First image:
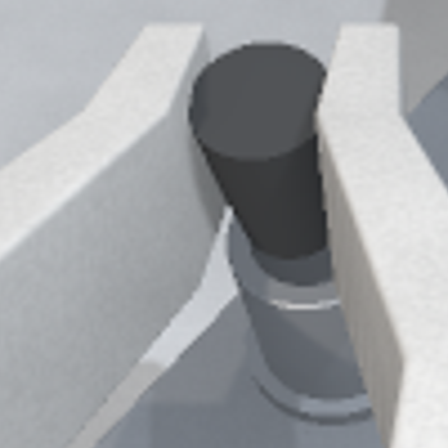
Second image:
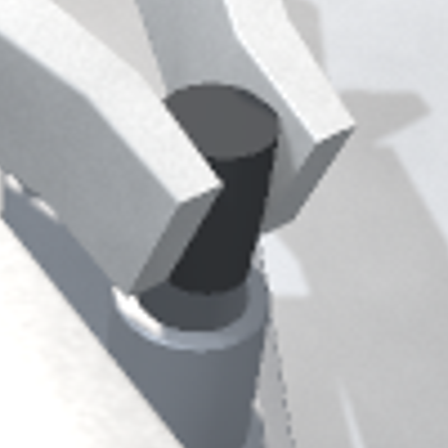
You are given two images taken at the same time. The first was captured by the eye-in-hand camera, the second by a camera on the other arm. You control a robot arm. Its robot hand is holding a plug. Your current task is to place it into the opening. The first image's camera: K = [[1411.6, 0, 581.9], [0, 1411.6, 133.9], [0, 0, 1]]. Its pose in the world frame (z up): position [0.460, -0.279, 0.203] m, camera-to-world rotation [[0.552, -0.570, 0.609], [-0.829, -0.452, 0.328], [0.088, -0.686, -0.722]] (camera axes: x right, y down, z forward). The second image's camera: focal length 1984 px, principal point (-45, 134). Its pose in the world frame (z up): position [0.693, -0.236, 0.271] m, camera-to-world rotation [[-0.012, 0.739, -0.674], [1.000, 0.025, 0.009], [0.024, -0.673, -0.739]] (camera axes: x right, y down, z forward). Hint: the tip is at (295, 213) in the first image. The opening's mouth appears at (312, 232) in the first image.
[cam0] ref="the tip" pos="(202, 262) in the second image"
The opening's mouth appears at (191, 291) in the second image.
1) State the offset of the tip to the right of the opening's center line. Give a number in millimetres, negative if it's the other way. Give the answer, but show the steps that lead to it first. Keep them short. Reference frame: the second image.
Tip at (202, 262), opening at (191, 291)
Gap along the axis ≈ 4.1 mm
Pushed straight in, it lands at (199, 286)
Its miss has a component of 7.2 px right
Scale that way ≈ 7.91 px/mm
Offset = 7.2 / 7.91 = 0.9 mm
Answer: 0.9
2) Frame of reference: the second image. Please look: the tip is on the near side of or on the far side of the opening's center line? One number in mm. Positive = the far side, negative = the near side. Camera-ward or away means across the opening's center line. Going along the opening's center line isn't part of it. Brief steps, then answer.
The second image: tip at (202, 262), opening at (191, 291)
The first image: tip at (295, 213), opening at (312, 232)
Let g be the gap along the axis, d the offset away from the second image's camera, and s the offset to the right in the second image
s ≈ 0.9 mm
In the second image it looks 3.7 mm out along the axis: 0.73 g + 0.69 d = 3.7
In the first image it looks 2.6 mm out along the axis: 0.56 g - 0.38 d + 0.74 s = 2.6
Solving: g = 4.1 mm, d = 1.0 mm
Answer: 1.0
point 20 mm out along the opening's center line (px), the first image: (285, 130)
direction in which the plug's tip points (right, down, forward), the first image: [-0.01, 0.57, 0.82]
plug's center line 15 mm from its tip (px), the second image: (212, 169)
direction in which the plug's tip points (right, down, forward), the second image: [0.00, 0.79, 0.61]
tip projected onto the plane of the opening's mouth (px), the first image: (300, 233)
